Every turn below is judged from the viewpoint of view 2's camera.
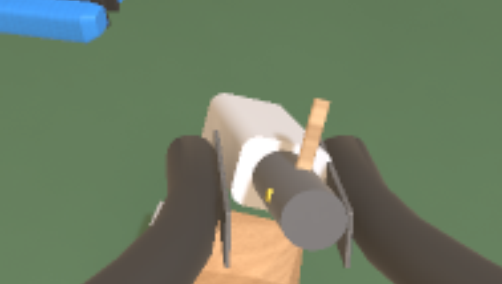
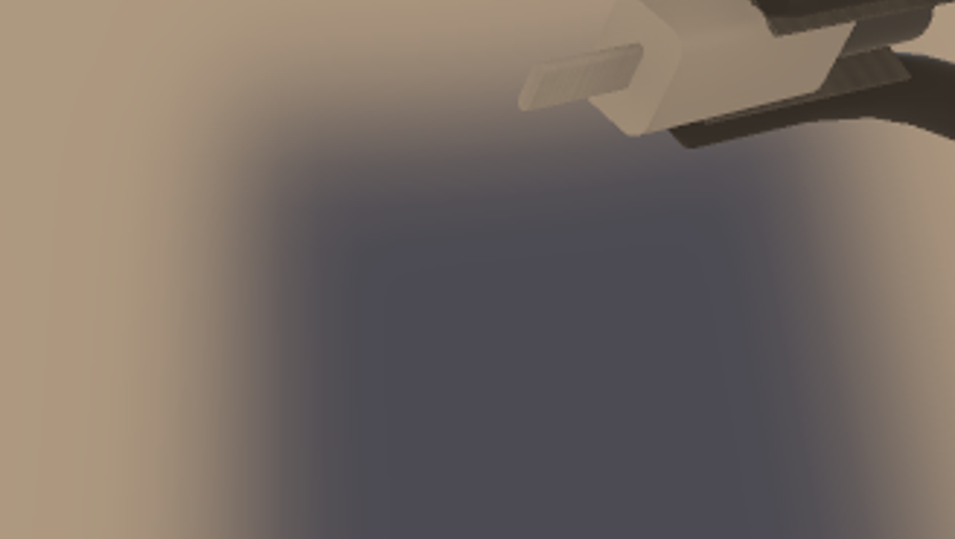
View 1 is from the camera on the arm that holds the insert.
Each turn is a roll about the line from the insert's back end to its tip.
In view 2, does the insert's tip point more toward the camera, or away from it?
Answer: Toward
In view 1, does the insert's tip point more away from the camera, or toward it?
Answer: Away
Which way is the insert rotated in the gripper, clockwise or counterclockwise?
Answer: Counterclockwise
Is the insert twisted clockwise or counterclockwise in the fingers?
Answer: Counterclockwise
